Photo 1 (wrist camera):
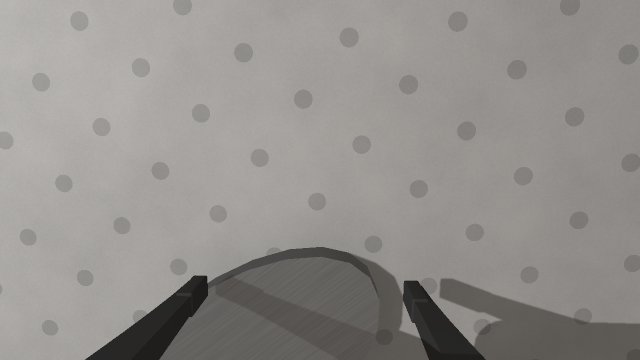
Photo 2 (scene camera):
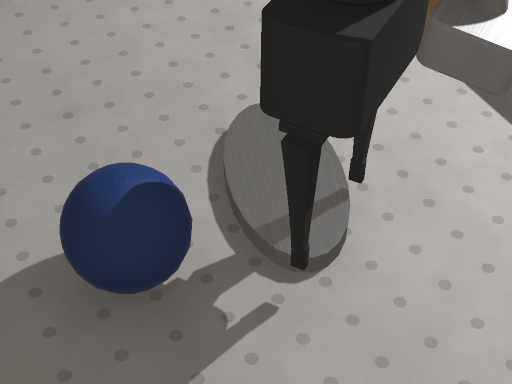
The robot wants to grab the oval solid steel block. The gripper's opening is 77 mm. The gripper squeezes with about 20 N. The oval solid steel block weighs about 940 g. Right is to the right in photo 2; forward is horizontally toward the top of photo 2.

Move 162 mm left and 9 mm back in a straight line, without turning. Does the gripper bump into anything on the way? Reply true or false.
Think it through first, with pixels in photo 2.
Path of the gripper's tip: [329, 219] to [55, 227]
Height above the table: 20 mm to 20 mm
After 59 mm, a finger hits the ball at [183, 248].
Answer: true
